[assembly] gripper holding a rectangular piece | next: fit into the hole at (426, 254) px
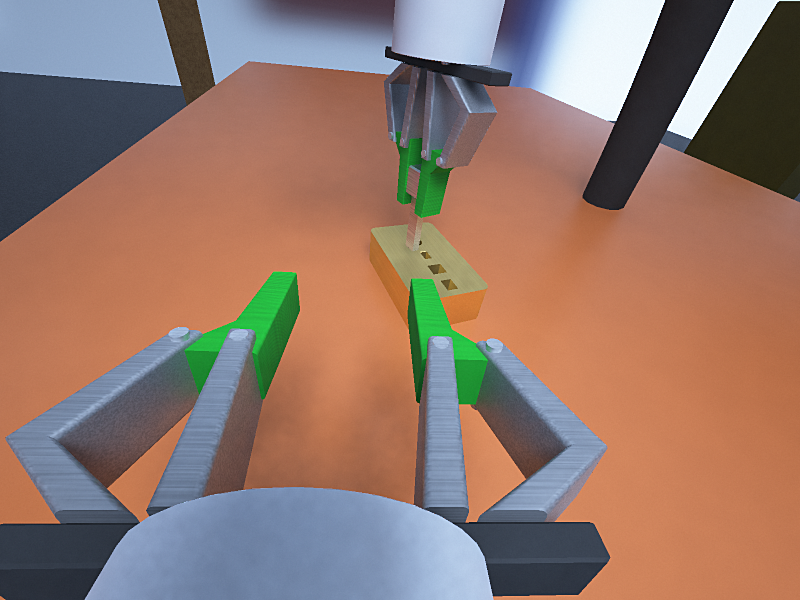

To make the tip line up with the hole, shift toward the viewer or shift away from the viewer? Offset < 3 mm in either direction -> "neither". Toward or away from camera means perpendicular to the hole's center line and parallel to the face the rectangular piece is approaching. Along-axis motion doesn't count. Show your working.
Tip at (411, 247), hole at (426, 254)
Gap along the axis ≈ 8.4 mm
Pushed straight in, it lands at (410, 256)
Its miss has a component of 4.0 px toward the viewer
Scale that way ≈ 0.65 px/mm
Offset = 4.0 / 0.65 = 6.2 mm
Answer: Away

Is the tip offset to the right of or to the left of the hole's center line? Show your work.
Tip at (411, 247), hole at (426, 254)
Gap along the axis ≈ 8.4 mm
Pushed straight in, it lands at (410, 256)
Its miss has a component of 15.0 px to the left
Scale that way ≈ 1.19 px/mm
Offset = 15.0 / 1.19 = 12.6 mm
Answer: Left

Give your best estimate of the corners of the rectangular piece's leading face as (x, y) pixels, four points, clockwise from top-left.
(405, 245), (411, 244), (418, 250), (412, 251)

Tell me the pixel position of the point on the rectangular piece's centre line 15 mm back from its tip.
(414, 231)

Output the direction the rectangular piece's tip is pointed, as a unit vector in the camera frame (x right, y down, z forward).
[-0.10, 0.75, 0.65]

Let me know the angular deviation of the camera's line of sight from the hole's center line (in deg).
58

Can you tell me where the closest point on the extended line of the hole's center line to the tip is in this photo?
(427, 246)
